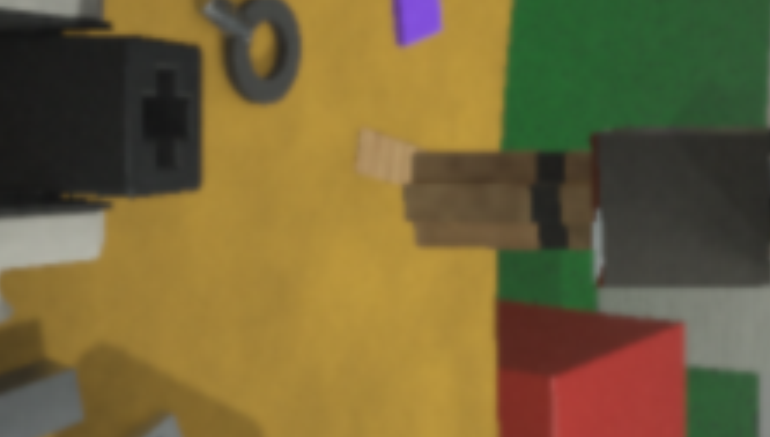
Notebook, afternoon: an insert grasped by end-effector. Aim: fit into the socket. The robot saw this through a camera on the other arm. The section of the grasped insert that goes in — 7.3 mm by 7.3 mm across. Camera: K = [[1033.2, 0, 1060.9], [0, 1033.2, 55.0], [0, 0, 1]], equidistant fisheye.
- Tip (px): (417, 198)
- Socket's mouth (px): (168, 117)
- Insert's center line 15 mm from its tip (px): (598, 199)
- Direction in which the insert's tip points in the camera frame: [-0.96, 0.00, -0.28]
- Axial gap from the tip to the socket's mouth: 22.4 mm
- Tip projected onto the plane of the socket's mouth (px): (186, 190)
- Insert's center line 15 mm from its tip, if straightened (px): (598, 199)
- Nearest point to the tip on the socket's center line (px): (404, 120)
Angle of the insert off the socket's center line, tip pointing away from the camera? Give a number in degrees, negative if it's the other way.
0
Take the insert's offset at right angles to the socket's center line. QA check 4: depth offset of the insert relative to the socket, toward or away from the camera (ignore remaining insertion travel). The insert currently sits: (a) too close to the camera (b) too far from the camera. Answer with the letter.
b
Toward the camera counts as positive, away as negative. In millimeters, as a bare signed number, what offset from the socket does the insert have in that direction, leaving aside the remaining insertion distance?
-2.9
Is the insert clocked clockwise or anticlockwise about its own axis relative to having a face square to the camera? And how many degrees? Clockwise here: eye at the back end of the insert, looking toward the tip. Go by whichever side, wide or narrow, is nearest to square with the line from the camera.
Anticlockwise, 5 degrees
